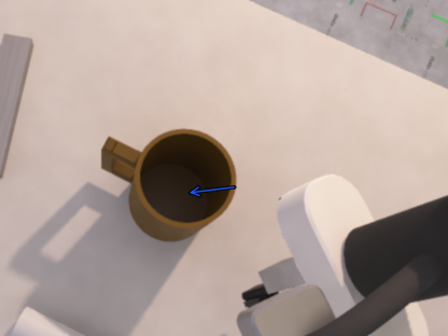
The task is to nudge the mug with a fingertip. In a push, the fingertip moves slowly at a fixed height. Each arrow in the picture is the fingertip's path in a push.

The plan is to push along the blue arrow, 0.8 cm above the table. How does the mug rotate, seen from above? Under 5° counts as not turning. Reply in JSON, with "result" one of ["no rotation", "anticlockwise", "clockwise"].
{"result": "no rotation"}
